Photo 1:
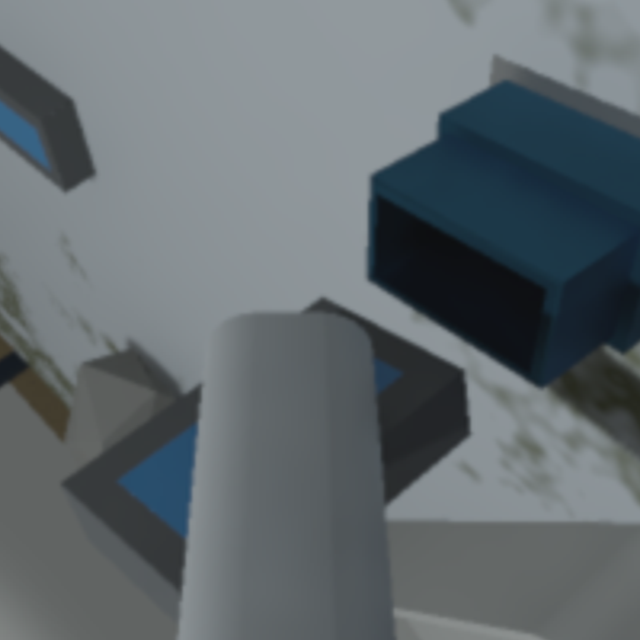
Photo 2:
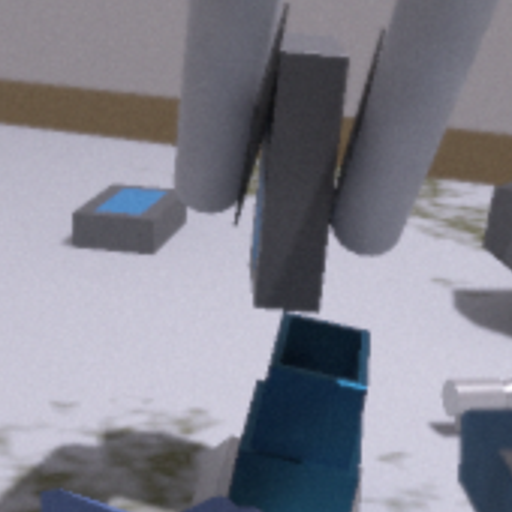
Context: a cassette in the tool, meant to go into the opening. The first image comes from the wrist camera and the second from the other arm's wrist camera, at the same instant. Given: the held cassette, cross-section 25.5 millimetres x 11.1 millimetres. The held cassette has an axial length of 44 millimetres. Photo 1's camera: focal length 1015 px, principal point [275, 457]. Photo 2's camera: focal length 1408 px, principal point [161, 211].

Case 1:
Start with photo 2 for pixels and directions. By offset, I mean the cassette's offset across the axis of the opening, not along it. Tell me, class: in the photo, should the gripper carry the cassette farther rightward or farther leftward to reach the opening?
It should carry it farther rightward.

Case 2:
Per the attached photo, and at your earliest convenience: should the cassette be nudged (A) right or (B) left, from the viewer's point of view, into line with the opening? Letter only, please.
A

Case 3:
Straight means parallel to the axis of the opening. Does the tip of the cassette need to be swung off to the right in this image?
No.

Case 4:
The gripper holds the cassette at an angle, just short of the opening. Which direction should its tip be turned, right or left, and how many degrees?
Left, 6 degrees

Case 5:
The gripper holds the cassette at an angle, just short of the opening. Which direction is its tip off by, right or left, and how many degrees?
Right, 6 degrees

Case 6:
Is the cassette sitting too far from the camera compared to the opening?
Yes

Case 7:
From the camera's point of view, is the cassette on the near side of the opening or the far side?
The far side.
